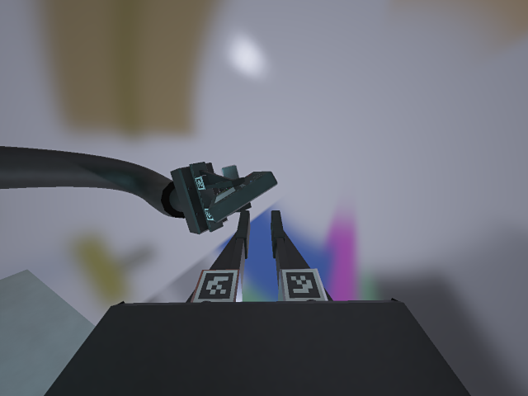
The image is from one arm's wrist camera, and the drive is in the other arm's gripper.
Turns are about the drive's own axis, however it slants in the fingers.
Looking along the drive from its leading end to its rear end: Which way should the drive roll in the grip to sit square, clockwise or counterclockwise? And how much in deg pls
18 deg clockwise

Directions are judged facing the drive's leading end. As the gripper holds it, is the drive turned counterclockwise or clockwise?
counterclockwise

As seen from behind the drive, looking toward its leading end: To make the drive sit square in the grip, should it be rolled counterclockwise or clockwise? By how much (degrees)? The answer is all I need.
18 deg counterclockwise

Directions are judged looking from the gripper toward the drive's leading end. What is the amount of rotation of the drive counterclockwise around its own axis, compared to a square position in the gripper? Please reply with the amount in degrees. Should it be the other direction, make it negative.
-18
